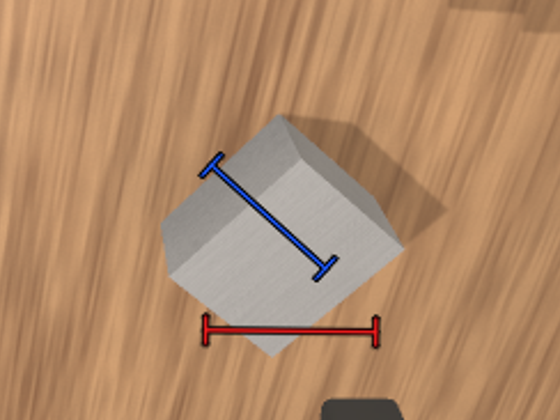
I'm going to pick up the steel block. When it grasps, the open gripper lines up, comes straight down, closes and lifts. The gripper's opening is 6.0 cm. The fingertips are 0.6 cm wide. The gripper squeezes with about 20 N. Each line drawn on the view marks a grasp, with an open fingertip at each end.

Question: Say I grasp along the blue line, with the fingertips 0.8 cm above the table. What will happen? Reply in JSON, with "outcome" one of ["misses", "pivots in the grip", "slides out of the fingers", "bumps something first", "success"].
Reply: {"outcome": "success"}
